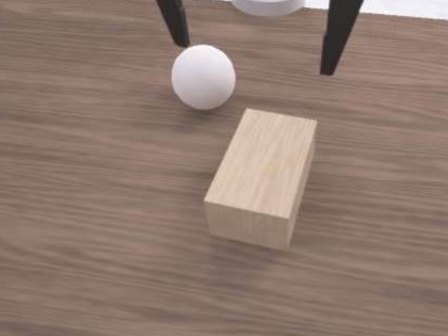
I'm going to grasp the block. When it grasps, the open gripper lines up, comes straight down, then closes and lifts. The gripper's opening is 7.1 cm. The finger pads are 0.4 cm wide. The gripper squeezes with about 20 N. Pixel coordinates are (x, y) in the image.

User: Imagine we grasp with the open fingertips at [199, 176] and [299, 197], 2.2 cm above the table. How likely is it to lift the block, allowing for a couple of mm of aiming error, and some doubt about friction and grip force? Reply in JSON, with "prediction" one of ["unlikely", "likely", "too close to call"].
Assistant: {"prediction": "too close to call"}
